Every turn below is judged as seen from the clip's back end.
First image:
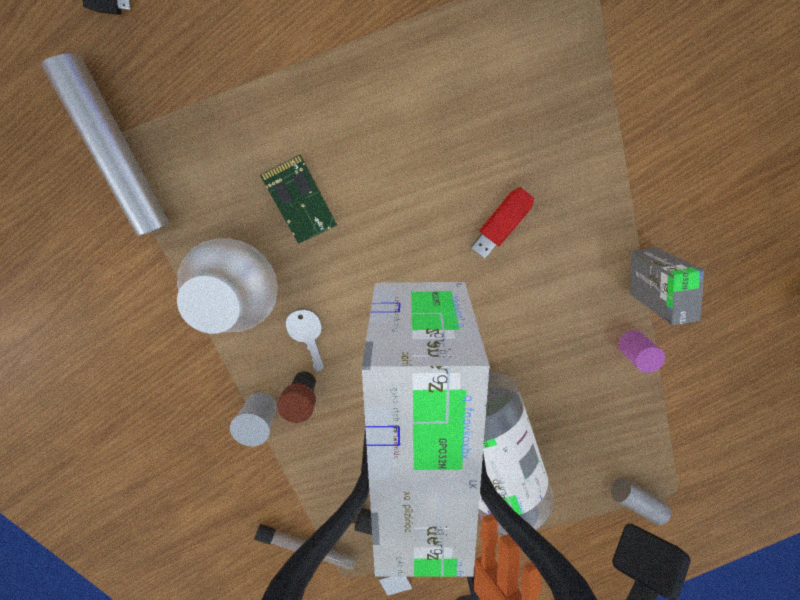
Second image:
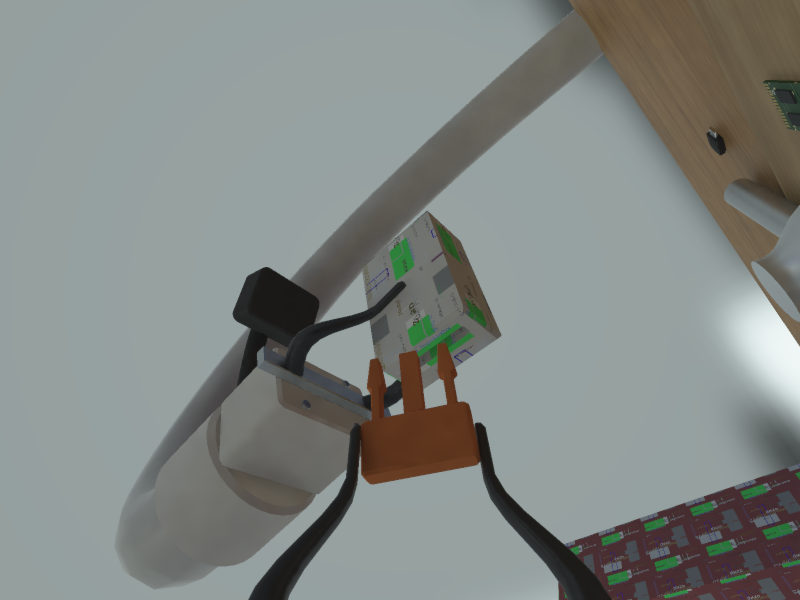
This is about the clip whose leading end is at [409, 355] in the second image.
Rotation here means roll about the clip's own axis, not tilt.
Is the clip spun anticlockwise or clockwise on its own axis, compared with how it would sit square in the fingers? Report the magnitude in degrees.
13.9 deg anticlockwise
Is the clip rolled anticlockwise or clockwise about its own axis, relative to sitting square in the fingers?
anticlockwise
